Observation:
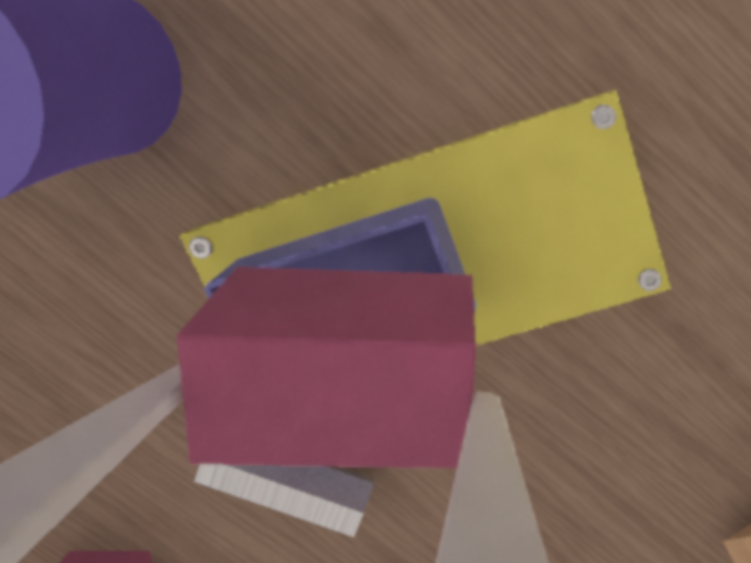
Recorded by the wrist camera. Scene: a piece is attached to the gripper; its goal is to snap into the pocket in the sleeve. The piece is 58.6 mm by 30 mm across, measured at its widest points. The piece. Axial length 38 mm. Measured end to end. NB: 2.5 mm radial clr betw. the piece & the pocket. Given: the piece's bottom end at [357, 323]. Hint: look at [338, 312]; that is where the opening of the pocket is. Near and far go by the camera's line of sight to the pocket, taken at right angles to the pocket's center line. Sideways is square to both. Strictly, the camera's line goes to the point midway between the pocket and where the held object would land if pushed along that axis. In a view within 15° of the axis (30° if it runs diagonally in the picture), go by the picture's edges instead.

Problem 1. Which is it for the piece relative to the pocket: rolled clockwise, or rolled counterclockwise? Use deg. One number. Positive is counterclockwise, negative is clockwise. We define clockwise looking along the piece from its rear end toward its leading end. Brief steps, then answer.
Across its leading end, its midline runs from [244, 320] to [466, 326]
Matched to the pocket, that would run from [254, 357] to [460, 289]
So it's rolled about 22° clockwise
Answer: -22

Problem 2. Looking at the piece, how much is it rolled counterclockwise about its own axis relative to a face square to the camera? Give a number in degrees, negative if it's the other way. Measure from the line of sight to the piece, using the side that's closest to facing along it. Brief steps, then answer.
Across its leading end, its midline runs from [244, 320] to [466, 326]
Square to the camera, that would run from [247, 290] to [460, 354]
So it's rolled about 17° counterclockwise
Answer: 17

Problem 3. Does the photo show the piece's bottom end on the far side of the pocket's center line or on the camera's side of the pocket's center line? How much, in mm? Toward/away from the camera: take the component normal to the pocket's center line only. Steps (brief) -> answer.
Leading end at [357, 323], pocket at [338, 312]
Gap along the axis ≈ 11.8 mm
Pushed straight in, it lands at [366, 305]
Its miss has a component of 19.6 px towards the camera
Scale that way ≈ 3.27 px/mm
Offset = 19.6 / 3.27 = 6.0 mm
Answer: camera's side, 6.0 mm

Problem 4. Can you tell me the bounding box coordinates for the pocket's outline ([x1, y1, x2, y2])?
[209, 220, 467, 395]

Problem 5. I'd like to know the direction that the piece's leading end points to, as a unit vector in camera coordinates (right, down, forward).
[-0.05, -0.30, 0.95]

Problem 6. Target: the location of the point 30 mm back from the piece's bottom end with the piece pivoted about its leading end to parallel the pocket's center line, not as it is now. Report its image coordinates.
[324, 383]

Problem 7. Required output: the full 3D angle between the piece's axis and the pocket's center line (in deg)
5°
